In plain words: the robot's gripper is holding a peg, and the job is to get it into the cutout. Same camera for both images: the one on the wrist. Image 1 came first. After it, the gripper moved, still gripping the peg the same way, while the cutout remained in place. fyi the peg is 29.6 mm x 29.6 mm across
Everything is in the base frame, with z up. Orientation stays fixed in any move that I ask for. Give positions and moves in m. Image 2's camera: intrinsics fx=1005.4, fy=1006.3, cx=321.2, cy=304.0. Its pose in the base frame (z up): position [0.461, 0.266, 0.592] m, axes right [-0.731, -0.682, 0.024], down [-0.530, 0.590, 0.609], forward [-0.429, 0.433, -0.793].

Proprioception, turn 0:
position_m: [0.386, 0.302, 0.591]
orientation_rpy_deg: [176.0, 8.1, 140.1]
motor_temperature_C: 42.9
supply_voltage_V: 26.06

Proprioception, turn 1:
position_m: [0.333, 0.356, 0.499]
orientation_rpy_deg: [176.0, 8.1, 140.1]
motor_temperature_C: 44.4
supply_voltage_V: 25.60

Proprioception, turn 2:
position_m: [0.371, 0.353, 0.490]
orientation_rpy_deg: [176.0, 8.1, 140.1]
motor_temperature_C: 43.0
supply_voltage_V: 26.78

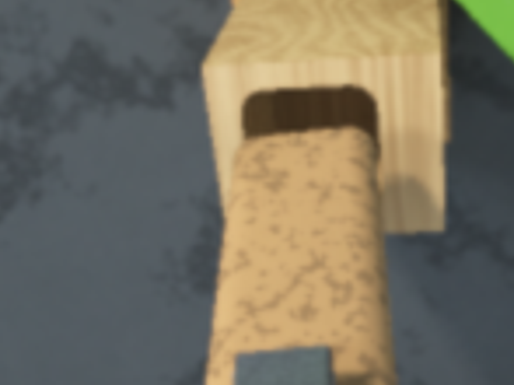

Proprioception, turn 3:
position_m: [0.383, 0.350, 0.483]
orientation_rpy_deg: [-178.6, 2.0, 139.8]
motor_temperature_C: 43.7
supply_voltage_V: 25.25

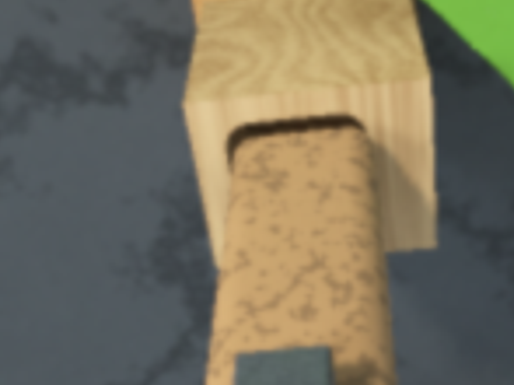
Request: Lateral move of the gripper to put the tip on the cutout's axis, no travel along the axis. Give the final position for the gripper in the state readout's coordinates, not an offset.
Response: [0.385, 0.351, 0.483]
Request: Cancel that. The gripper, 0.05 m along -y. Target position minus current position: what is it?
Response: [0.000, -0.050, 0.000]
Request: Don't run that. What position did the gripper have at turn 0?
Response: [0.386, 0.302, 0.591]
